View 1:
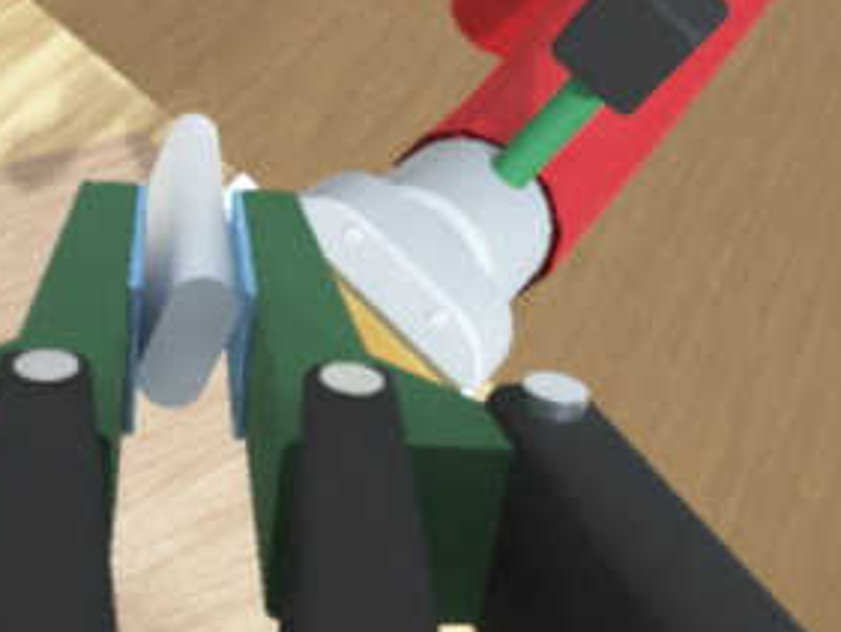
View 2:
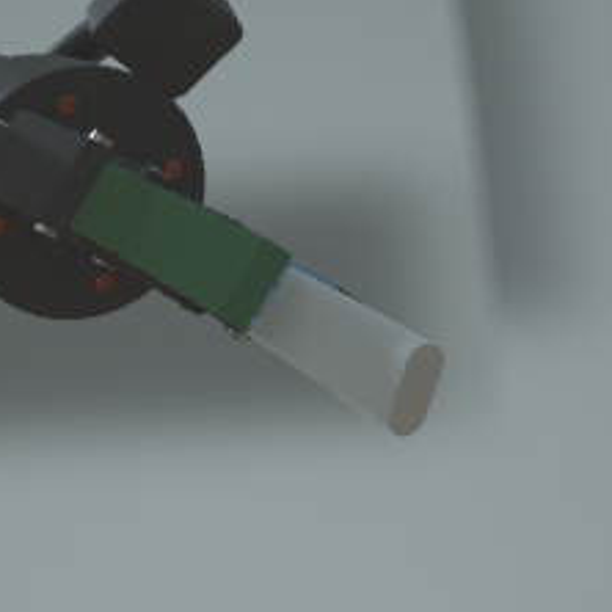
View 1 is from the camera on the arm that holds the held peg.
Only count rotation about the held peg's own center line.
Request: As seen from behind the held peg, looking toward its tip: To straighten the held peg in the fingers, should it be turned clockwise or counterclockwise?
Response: Counterclockwise
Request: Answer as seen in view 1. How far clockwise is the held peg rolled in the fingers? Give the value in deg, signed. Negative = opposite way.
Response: 19
